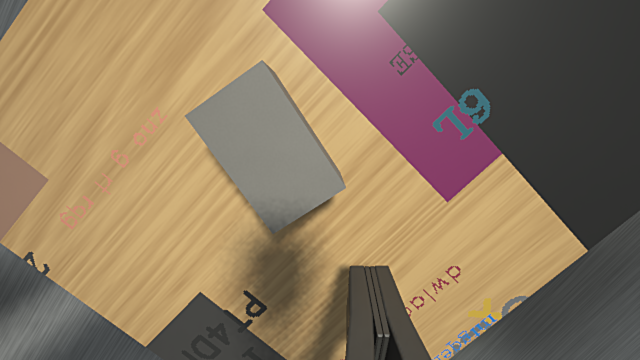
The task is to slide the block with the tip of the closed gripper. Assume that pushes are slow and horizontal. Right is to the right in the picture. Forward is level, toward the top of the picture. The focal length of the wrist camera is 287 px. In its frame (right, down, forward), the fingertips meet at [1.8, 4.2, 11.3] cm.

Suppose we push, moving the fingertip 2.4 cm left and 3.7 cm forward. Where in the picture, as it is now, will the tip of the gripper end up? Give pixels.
[305, 196]

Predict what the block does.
It slides along with almost no turn.
